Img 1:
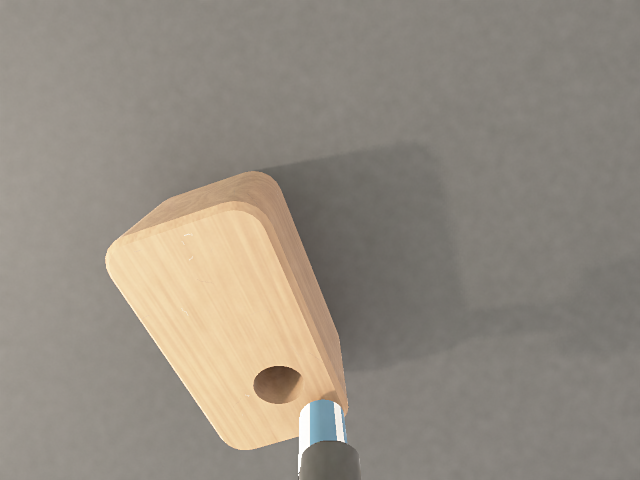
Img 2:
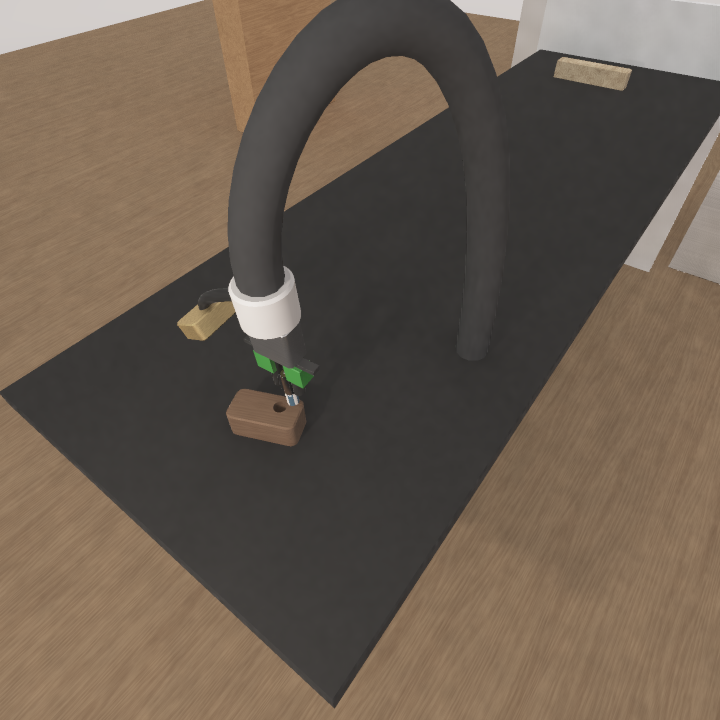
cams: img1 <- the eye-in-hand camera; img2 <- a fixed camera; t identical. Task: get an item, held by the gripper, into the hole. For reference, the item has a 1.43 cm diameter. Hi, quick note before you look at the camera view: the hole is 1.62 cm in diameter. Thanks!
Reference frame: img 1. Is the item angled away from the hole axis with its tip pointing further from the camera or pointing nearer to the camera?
Further

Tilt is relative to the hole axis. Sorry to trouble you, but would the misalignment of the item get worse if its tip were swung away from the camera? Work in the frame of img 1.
Yes

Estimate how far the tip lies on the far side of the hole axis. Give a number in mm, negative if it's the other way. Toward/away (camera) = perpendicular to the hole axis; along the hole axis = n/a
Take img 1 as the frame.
10.0

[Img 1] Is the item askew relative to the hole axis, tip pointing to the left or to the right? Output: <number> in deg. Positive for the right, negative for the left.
0

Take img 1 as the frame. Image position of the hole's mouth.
(279,385)

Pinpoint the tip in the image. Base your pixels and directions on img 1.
(321,415)

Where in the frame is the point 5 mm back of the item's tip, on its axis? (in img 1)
(322,429)

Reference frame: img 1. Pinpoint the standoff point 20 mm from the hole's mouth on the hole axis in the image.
(273,444)

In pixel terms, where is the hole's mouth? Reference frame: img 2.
(279,407)

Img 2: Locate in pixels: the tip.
(293,401)

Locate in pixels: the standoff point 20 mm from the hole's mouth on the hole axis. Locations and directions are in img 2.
(277,396)

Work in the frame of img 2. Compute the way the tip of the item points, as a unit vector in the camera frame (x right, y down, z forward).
[0.08, 0.70, 0.71]

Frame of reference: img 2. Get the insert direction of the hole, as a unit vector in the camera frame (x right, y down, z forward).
[0.02, 0.68, 0.73]

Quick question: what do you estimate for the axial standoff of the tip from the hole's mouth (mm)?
3.3 mm

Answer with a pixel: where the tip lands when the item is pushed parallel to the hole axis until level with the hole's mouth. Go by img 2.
(293,403)

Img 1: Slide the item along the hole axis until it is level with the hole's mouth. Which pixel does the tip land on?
(321,407)
